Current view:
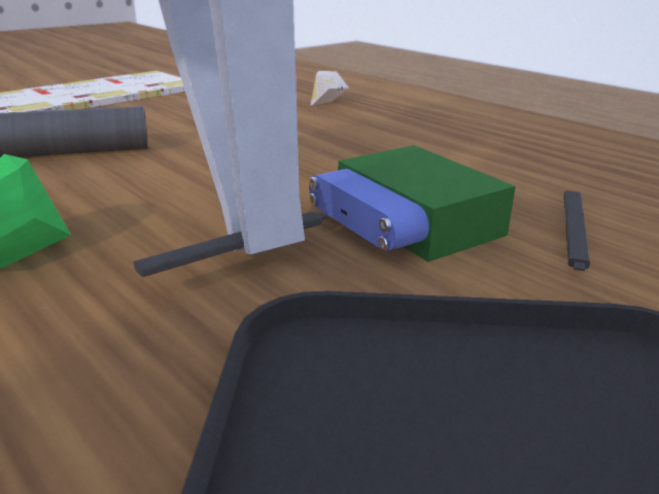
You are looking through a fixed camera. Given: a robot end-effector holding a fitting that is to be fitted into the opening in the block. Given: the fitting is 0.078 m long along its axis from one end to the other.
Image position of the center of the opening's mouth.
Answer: (343,212)

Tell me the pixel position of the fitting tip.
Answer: (325,215)

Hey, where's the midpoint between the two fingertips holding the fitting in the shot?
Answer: (267,245)

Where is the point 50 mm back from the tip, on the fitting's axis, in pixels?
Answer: (214,247)

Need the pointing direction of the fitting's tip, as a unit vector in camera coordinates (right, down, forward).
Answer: [0.79, -0.25, 0.56]

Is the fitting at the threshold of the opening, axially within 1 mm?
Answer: no

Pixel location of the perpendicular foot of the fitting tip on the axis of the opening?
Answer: (326,216)

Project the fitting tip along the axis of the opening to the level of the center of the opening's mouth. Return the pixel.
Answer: (342,211)

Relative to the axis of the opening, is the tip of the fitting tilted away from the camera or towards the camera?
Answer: away

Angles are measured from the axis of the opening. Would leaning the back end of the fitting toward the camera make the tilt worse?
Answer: Yes

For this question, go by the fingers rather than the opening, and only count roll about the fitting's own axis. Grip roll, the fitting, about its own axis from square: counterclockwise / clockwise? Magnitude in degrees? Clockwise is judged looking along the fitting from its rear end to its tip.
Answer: Hard to tell from this view: probably between 57 deg clockwise and 10 deg clockwise. I'd look again from closer, or from another side.

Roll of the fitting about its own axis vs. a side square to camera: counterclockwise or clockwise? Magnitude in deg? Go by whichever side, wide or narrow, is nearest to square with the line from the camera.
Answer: Can't tell exactly from this view: probably between 62 deg clockwise and 14 deg clockwise. A closer look or another angle would help.

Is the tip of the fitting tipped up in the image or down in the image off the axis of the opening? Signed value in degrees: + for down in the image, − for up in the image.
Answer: -1

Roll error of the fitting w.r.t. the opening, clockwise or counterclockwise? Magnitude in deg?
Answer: Can't tell exactly from this view: probably between 33 deg clockwise and 14 deg counterclockwise. A closer look or another angle would help.

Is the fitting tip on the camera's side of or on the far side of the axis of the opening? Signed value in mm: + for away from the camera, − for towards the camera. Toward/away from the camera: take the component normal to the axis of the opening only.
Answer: 1.1
